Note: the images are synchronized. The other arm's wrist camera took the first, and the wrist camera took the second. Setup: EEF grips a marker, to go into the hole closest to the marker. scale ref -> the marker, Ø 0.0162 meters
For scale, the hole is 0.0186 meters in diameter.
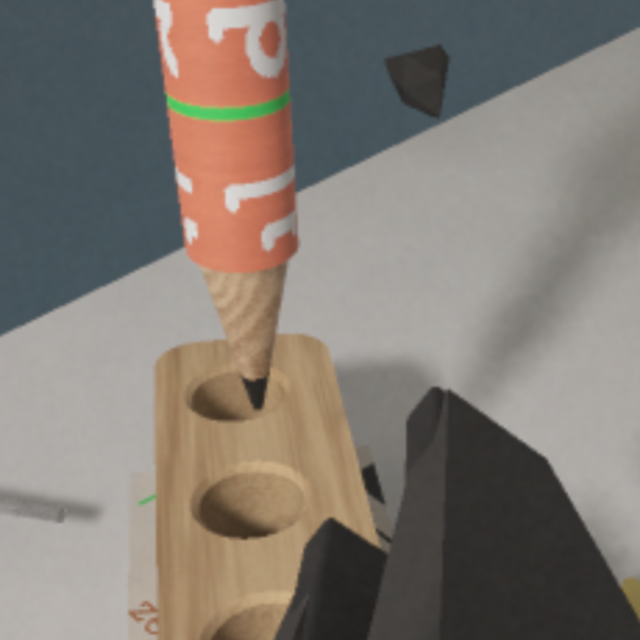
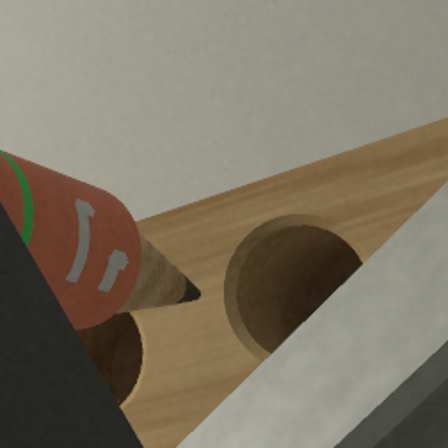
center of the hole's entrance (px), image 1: (251, 498)
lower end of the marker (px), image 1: (258, 408)
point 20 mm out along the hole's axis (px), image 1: (241, 406)
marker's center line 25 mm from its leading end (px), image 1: (245, 270)
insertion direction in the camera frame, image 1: [-0.02, 0.81, 0.59]
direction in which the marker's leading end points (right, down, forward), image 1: [-0.03, 0.81, 0.59]
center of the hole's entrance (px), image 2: (297, 291)
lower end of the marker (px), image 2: (194, 294)
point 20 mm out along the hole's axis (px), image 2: (231, 267)
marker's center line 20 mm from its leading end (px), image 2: (115, 269)
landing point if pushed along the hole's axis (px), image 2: (270, 318)
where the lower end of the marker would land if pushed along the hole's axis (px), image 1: (268, 513)
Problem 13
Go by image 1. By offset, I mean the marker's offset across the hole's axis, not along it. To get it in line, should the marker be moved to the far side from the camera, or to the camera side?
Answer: To the far side from the camera, 4.5 mm.
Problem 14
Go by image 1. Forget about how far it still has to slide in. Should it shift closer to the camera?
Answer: No
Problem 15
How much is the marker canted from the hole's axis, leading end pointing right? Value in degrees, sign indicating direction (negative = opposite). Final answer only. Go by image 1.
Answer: 0
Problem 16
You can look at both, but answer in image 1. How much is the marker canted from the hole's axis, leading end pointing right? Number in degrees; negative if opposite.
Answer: 0
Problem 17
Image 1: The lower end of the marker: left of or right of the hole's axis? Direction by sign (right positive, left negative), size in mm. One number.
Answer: 2.7
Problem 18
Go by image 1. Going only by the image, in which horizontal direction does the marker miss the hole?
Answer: Rightward
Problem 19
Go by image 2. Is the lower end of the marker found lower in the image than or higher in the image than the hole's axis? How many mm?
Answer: 4.7 mm lower
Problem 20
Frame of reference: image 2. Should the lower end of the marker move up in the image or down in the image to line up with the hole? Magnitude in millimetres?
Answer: 4.7 mm up
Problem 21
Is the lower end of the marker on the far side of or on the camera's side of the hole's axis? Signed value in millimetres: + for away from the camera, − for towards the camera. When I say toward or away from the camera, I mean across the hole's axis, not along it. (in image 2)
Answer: 2.4
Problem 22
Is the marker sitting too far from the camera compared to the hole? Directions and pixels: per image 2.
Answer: Yes
